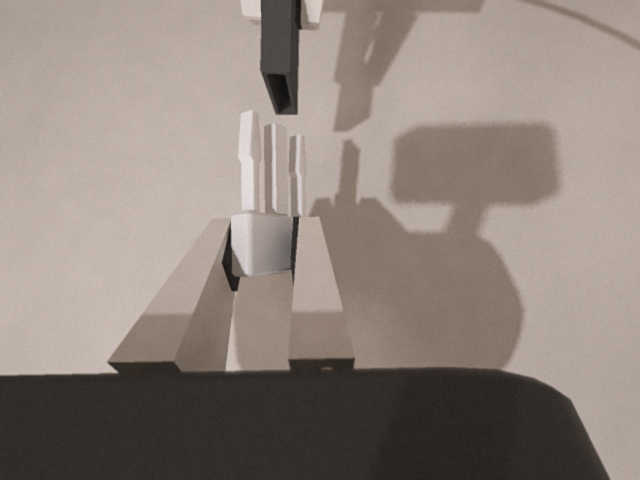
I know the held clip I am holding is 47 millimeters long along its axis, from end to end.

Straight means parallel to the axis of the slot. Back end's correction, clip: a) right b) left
b

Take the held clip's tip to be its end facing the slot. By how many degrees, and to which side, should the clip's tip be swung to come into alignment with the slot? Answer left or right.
2 degrees, right

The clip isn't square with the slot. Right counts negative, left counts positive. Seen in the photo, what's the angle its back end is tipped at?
-2°

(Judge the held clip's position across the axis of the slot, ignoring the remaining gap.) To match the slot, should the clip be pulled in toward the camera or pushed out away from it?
Pushed out

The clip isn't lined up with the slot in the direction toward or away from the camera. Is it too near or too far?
Too near

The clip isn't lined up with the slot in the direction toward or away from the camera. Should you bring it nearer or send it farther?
Farther

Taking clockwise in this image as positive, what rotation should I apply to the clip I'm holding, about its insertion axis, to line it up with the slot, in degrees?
+31°

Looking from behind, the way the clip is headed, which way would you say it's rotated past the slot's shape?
Counterclockwise.

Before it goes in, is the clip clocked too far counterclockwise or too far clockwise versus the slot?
counterclockwise

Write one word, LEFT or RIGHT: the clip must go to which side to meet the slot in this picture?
RIGHT

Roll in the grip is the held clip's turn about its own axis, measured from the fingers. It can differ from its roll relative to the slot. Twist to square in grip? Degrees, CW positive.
+31°

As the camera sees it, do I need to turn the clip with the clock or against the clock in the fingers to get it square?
with

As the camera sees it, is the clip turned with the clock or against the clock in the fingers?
against

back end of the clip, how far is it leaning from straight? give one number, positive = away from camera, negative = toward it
-2°
